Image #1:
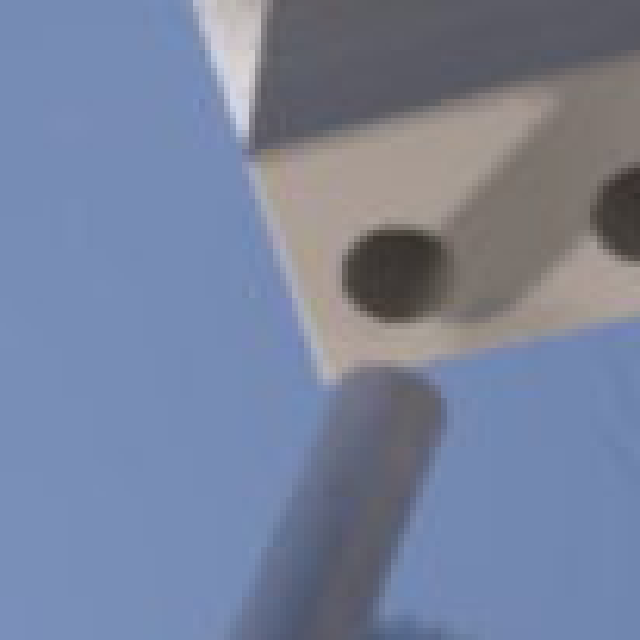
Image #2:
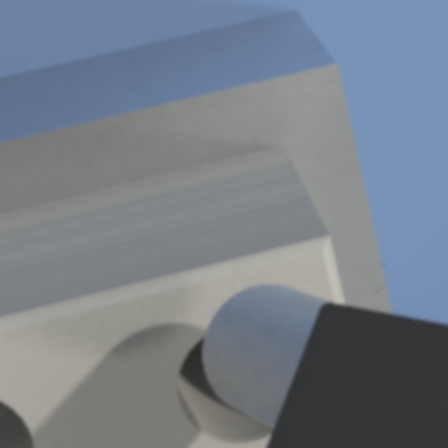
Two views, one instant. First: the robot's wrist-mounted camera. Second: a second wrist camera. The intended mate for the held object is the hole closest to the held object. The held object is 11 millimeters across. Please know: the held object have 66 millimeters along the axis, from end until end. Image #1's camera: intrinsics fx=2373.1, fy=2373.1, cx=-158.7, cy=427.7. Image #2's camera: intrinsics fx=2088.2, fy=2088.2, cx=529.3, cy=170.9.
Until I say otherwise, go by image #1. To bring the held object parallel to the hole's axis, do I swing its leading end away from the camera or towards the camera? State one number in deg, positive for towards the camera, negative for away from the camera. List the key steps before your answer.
Leading end at (394, 395)
30 mm back along its center line: (304, 617)
If it were straight, that would be at (389, 586)
The difference has a component of 43.8 px away from the camera
At about 9.08 px/mm, that's 43.8 / 9.08 = 4.8 mm
Its back end leans asin(4.8 / 30) = 9° that way, so its leading end points towards the camera
=> -9
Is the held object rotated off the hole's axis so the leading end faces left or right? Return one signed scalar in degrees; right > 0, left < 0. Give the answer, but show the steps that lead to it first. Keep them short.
Leading end at (394, 395)
30 mm back along its center line: (304, 617)
If it were straight, that would be at (389, 586)
The difference has a component of 84.5 px left
At about 11.76 px/mm, that's 84.5 / 11.76 = 7.2 mm
Its back end leans asin(7.2 / 30) = 14° that way, so its leading end points right
=> +14
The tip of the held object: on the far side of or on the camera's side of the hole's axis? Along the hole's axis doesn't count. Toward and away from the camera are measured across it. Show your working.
Image #1: leading end at (394, 395), hole at (398, 275)
Image #2: leading end at (259, 346), hole at (240, 384)
Let g be the gap along the axis, d the offset away from image #1's camera, and s the offset to the right in image #1
s ≈ -0.1 mm
In image #1 it looks 11.6 mm out along the axis: 0.5 g + 0.86 d = 11.6
In image #2 it looks -2.5 mm out along the axis: 0.34 g - 0.89 d - 0.3 s = -2.5
Solving: g = 11.0 mm, d = 7.1 mm
=> far side
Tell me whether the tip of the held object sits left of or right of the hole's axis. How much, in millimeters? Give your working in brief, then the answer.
Leading end at (394, 395), hole at (398, 275)
Gap along the axis ≈ 10.9 mm
Pushed straight in, it lands at (395, 336)
Its miss has a component of 1.1 px left
Scale that way ≈ 10.38 px/mm
Offset = 1.1 / 10.38 = 0.1 mm
=> left, 0.1 mm
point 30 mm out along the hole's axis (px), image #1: (394, 447)
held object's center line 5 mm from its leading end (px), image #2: (281, 356)
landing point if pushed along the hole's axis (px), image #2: (247, 308)
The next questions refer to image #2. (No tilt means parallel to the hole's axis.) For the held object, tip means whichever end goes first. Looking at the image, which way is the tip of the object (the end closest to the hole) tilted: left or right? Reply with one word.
left
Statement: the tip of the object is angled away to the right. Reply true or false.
false
